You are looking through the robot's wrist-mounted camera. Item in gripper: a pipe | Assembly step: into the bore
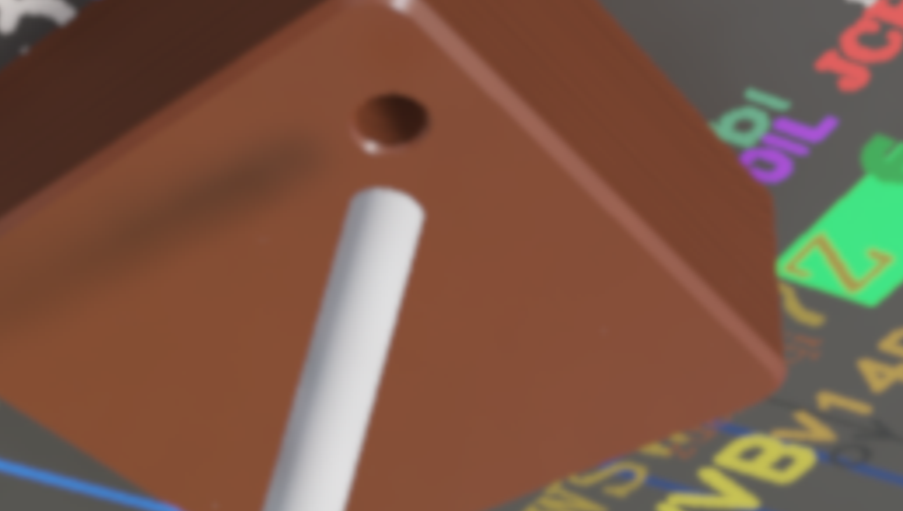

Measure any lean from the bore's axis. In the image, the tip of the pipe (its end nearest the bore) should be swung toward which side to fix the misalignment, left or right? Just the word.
left
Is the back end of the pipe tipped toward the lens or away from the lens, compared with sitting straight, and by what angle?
Away from the lens, 8.8°
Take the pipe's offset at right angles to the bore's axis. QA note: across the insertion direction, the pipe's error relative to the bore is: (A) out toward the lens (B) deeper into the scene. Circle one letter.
A
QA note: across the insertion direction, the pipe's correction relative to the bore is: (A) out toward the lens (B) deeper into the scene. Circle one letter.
B
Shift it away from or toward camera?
Away
